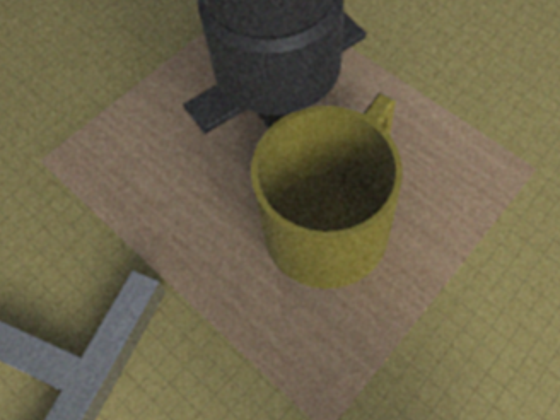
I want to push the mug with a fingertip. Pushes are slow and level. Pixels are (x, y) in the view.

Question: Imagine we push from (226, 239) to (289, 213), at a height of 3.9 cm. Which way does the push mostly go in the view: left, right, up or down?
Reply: right

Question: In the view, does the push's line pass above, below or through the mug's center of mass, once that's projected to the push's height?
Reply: Through it

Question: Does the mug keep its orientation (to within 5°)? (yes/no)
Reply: yes
